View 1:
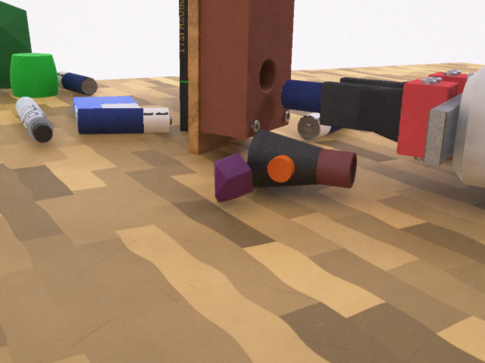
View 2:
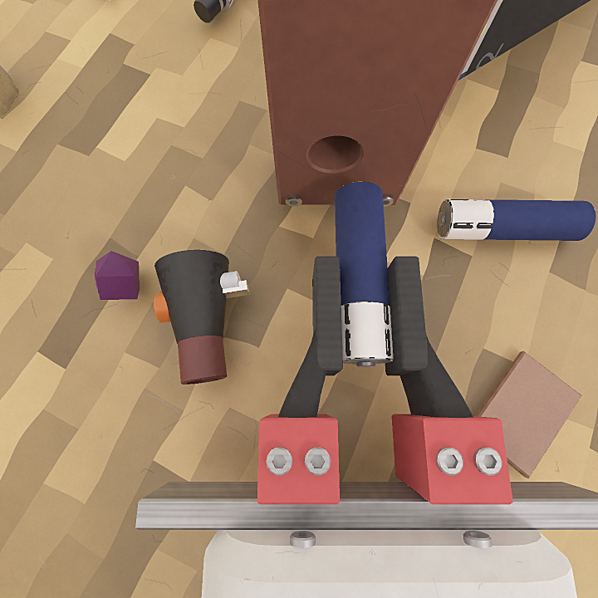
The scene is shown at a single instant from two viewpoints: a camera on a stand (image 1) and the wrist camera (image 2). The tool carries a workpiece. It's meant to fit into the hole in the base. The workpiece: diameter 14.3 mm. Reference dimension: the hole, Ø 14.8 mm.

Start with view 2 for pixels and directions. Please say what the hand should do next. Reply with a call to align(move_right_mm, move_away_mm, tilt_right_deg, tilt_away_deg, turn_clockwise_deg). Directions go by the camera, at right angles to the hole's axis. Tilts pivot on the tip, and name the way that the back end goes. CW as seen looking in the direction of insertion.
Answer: align(-6.4, -9.9, 0, 0, 0)
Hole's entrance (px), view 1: [268, 75]
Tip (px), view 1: [287, 94]
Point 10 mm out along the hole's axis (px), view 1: [286, 77]
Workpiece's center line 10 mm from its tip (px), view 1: [305, 96]
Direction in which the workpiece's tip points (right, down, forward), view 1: [-0.85, -0.18, 0.50]
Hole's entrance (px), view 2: [334, 155]
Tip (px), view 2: [358, 194]
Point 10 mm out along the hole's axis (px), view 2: [335, 187]
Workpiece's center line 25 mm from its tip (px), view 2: [361, 272]
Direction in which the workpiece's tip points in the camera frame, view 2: [0.00, -0.96, 0.27]
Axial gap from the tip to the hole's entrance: 7 mm
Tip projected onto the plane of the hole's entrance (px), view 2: [357, 174]
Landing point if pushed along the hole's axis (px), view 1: [275, 92]
